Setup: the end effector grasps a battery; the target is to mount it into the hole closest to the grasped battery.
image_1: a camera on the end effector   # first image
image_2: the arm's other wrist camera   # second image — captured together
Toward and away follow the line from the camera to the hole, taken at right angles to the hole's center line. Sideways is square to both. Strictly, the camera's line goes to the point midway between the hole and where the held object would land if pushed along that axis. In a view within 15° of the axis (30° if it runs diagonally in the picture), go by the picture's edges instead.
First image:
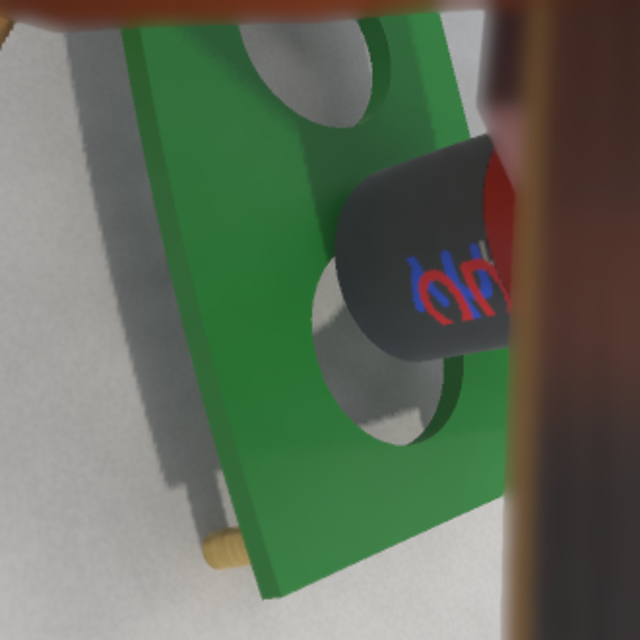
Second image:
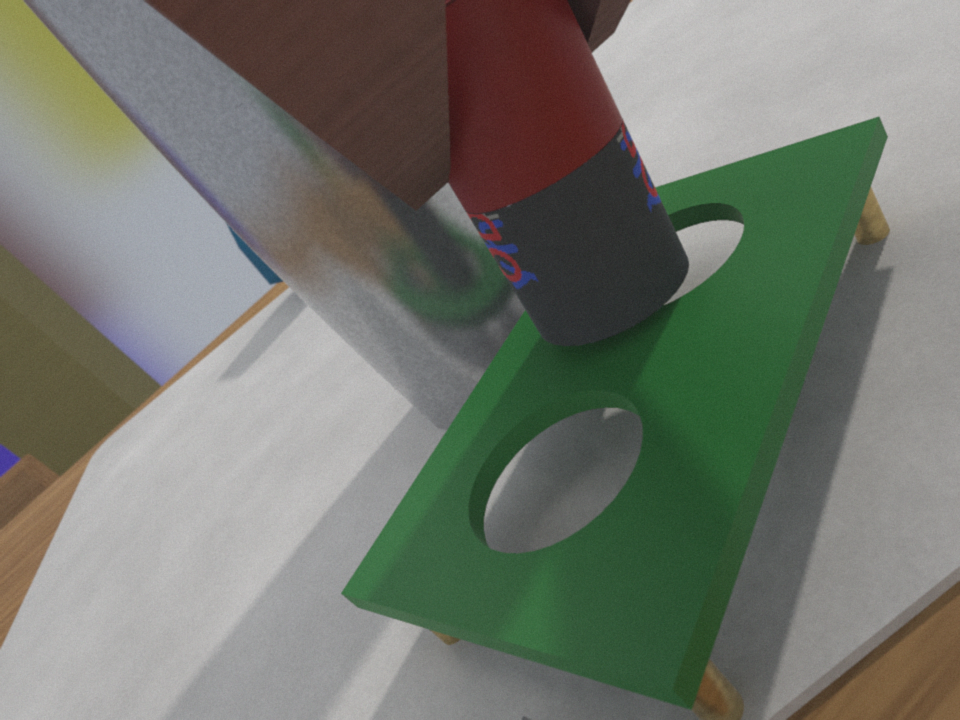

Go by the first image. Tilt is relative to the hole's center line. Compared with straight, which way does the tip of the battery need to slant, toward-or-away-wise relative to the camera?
Toward the camera
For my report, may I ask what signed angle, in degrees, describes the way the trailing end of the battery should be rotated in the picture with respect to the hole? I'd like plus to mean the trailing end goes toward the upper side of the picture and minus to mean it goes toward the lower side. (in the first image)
+5°
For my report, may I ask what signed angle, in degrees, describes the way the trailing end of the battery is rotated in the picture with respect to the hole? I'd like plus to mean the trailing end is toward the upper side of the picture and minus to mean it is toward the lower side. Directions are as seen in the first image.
-5°
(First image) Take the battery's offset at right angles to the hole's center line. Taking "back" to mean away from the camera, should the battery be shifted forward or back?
forward
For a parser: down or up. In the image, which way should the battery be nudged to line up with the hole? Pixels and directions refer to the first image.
down
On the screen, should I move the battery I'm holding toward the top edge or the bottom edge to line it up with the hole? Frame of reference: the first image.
bottom
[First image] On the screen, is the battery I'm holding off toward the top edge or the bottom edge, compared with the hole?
top
